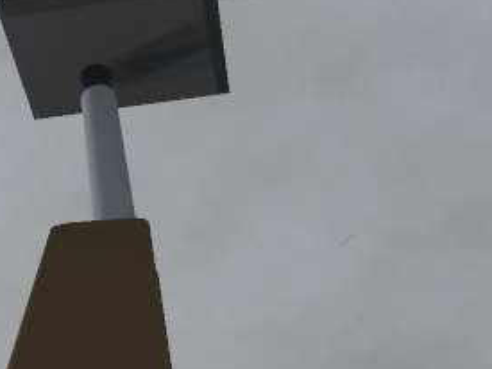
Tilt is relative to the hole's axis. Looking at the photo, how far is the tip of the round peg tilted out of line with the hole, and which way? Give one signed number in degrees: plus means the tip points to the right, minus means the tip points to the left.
-7°

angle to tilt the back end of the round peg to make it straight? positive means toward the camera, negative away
-5°
